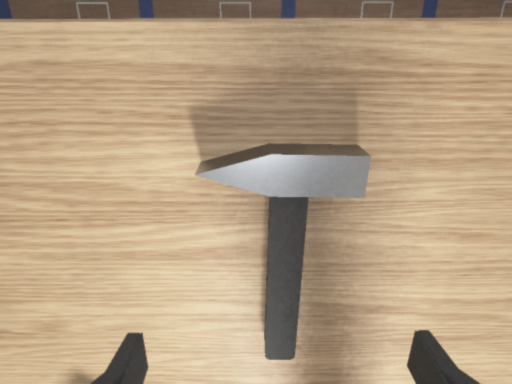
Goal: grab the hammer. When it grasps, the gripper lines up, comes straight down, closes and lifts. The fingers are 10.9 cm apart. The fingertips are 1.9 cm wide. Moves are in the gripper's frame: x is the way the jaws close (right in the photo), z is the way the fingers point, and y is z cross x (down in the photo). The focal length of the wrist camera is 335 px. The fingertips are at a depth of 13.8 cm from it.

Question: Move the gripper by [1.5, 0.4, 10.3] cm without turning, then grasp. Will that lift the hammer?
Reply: No

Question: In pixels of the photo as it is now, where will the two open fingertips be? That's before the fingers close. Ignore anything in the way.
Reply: [210, 233] and [366, 232]

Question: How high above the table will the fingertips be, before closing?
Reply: 2.7 cm

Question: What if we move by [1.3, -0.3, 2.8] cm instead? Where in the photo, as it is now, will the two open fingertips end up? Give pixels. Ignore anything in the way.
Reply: [188, 297] and [412, 296]

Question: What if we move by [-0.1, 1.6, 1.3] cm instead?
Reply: [155, 353] and [389, 352]

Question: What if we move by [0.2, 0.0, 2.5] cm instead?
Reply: [165, 307] and [392, 305]

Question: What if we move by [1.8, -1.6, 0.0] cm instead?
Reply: [185, 319] and [462, 317]
